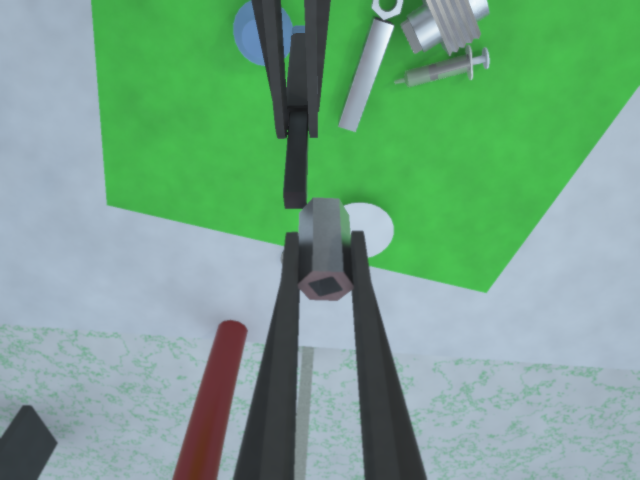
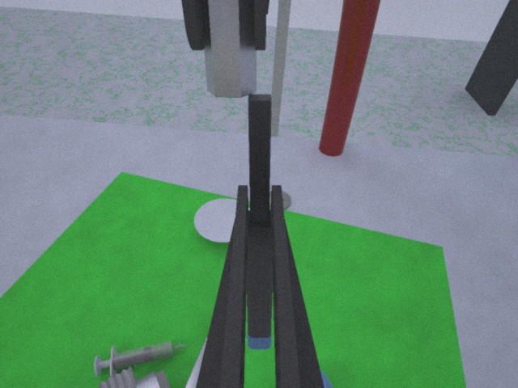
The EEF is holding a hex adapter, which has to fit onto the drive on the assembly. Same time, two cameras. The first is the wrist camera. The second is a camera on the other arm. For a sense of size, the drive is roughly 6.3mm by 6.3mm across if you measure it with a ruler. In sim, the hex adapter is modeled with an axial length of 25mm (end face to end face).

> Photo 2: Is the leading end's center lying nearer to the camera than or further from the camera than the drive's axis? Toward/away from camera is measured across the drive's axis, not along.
Further

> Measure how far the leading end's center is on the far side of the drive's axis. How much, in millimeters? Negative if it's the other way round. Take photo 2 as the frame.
5

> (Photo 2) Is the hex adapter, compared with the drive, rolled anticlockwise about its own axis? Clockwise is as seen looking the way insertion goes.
Yes
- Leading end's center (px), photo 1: [324, 213]
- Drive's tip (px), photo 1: [295, 200]
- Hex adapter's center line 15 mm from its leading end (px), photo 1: [325, 254]
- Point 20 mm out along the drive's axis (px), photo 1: [292, 257]
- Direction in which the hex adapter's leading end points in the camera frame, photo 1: [-0.01, -0.75, 0.66]
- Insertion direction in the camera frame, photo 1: [-0.01, -0.75, 0.66]
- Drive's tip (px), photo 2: [259, 97]
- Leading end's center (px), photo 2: [231, 92]
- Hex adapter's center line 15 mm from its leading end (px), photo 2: [229, 34]
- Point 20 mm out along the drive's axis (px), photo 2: [259, 13]
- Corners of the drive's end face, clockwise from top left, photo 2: [248, 94], [271, 94], [271, 100], [247, 100]
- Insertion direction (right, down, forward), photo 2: [0.00, 0.85, 0.52]
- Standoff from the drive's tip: 0 mm
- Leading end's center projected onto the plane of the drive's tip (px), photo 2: [231, 92]
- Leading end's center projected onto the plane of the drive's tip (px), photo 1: [324, 212]

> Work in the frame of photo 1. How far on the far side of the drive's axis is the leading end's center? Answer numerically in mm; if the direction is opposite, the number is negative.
4

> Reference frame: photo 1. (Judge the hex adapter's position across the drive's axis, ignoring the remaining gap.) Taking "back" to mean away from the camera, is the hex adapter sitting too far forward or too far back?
too far back

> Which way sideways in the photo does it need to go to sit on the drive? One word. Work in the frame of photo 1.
left

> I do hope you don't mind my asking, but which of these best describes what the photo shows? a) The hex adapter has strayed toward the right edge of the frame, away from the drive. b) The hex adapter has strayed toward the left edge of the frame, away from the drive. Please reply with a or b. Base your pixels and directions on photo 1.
a
